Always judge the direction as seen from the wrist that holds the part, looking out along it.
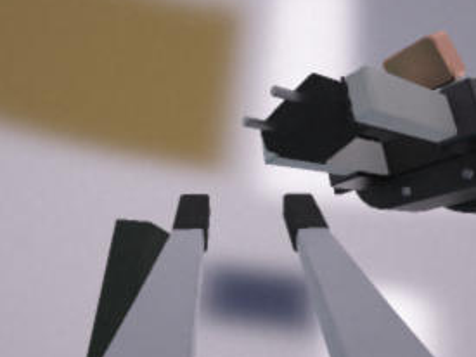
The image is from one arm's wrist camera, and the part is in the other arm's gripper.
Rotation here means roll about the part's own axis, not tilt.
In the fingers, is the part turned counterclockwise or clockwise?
clockwise
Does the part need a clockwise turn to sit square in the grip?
no
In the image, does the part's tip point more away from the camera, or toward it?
toward
